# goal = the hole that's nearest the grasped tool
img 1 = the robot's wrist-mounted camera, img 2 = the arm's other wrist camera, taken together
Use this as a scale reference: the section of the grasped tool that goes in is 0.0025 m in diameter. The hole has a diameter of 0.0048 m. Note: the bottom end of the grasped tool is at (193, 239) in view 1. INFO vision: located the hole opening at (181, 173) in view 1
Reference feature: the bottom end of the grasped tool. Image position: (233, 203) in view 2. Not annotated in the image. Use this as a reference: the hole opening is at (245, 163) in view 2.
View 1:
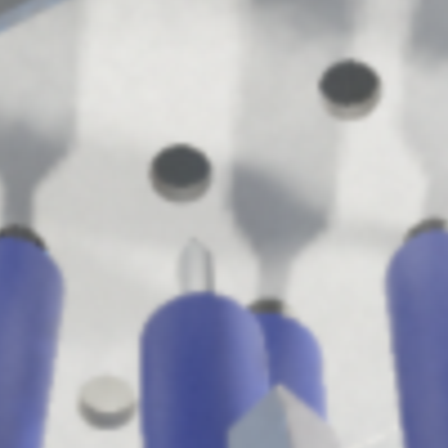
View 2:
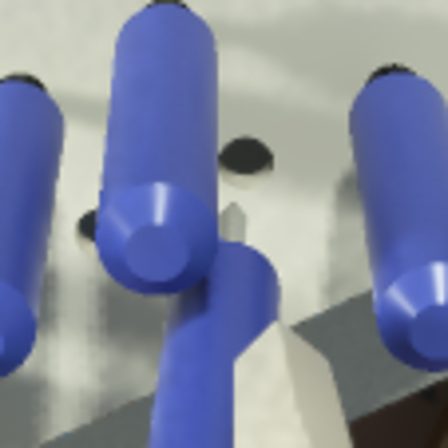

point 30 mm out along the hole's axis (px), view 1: (171, 344)
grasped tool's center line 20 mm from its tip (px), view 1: (202, 367)
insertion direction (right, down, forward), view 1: [0.00, -0.44, 0.90]
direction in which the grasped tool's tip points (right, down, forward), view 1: [-0.04, -0.46, 0.89]
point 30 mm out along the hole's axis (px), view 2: (251, 320)
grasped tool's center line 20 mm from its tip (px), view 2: (224, 306)
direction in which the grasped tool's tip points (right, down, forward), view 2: [0.03, -0.43, 0.90]
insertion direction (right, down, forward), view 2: [-0.01, -0.45, 0.89]
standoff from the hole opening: 10.5 mm
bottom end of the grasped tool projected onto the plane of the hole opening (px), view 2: (232, 154)
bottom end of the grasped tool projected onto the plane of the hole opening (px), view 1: (196, 184)
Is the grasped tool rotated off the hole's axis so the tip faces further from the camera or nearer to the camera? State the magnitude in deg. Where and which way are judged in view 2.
1° further
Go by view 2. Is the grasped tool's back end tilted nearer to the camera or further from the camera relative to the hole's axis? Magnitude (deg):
1° nearer
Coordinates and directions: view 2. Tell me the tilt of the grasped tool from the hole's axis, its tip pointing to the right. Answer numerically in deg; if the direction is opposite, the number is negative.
+2
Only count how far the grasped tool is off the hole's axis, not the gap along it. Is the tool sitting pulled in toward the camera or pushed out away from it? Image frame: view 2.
Pulled in toward the camera, 0.9 mm.
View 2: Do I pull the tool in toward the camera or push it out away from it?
Push it out away from the camera, 0.9 mm.
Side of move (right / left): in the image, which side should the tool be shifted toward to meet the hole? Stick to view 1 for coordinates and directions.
Left
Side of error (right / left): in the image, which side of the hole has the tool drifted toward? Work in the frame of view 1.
Right
